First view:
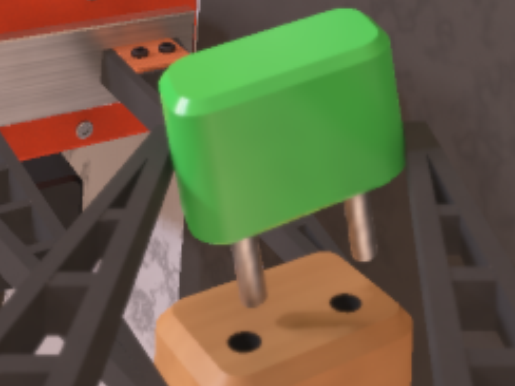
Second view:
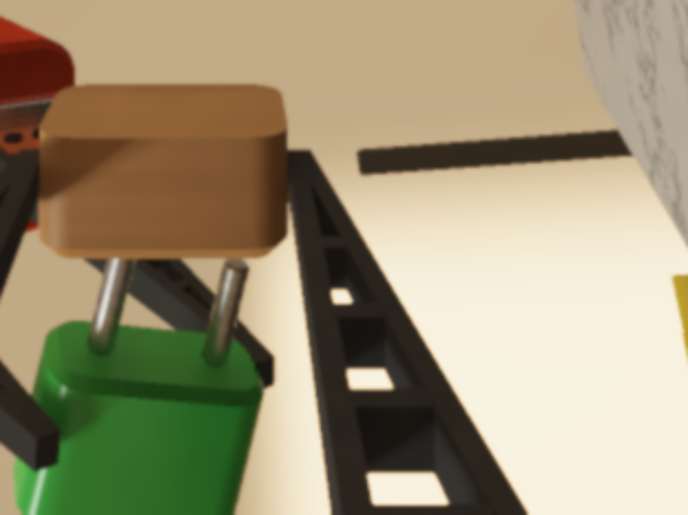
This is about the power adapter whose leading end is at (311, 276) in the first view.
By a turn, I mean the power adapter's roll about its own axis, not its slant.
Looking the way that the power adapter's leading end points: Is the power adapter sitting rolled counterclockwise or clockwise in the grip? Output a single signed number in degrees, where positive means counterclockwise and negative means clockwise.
+21
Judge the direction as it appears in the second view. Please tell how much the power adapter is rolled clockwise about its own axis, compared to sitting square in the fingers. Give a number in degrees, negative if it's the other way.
+21
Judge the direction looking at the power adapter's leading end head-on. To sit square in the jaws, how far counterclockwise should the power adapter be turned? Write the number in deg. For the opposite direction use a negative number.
+21
